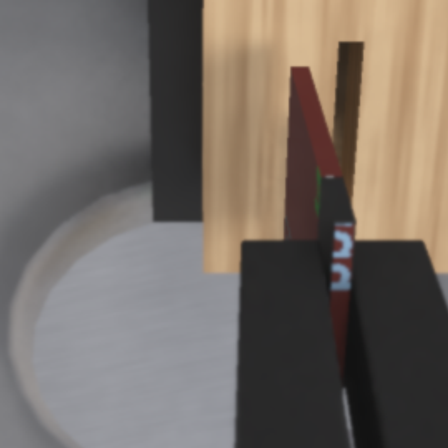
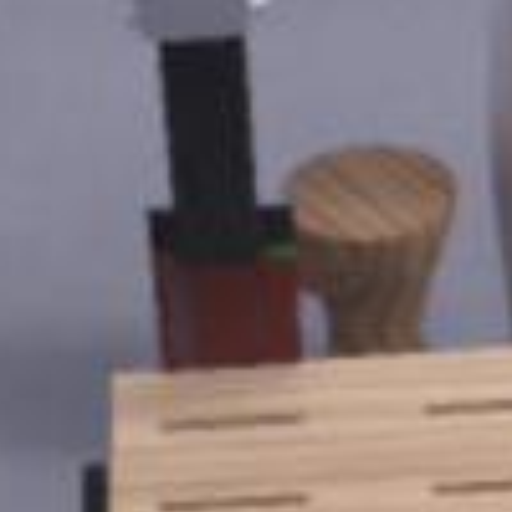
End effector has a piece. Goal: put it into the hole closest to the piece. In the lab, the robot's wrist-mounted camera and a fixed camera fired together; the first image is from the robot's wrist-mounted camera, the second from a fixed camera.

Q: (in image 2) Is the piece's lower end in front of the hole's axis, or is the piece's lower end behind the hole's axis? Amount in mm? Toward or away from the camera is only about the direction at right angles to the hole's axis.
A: 6.5 mm behind
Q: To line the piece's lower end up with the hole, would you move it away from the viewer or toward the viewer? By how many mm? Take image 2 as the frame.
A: 6.5 mm toward
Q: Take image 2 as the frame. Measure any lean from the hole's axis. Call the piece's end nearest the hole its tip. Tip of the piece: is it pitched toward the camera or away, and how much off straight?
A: Away, 3°
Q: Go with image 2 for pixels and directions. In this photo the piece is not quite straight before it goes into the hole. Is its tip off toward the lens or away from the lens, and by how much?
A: Away from the lens, 3°
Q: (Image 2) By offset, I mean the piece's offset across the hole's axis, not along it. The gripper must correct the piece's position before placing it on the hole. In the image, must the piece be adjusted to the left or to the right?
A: To the left
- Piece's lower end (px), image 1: (295, 158)
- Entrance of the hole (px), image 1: (345, 134)
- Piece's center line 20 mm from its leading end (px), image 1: (319, 257)
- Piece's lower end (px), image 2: (232, 365)
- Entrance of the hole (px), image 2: (232, 422)
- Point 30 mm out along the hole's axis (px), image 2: (219, 269)
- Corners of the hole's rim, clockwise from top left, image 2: (158, 422), (305, 412), (305, 423), (158, 432)
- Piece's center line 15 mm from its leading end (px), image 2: (226, 292)
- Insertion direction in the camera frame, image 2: [0.06, 0.71, 0.70]
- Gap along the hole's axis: 7.0 mm
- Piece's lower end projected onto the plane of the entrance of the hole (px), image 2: (235, 400)
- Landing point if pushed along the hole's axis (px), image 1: (291, 130)
